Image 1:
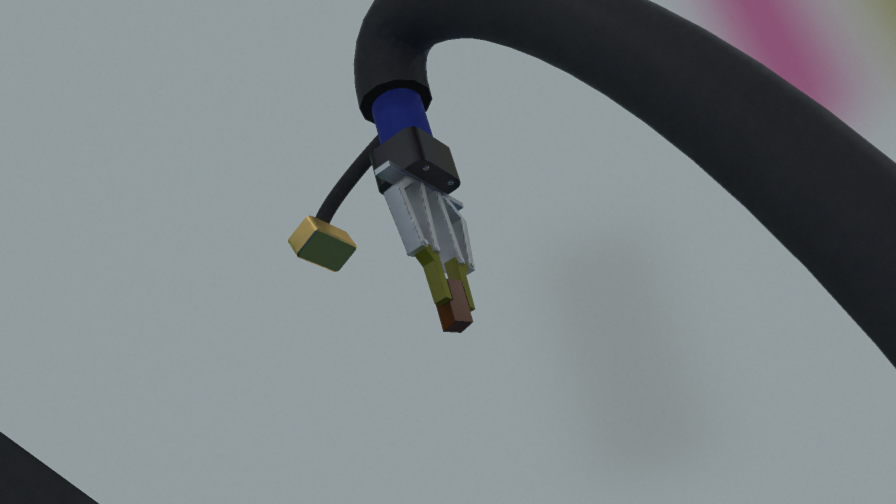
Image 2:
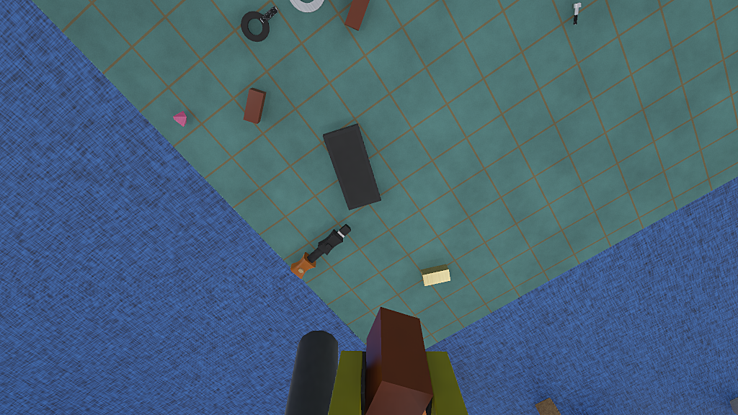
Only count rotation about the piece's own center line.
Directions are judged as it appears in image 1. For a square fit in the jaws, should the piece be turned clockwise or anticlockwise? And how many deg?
20 deg clockwise
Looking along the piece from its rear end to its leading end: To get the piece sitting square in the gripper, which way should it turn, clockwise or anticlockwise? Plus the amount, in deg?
20 deg anticlockwise
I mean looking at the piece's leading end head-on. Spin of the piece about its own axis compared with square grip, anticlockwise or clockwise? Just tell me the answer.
Anticlockwise
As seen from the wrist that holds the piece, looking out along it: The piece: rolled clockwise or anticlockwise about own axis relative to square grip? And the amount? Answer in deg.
20 deg clockwise
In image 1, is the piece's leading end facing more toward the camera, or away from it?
Toward
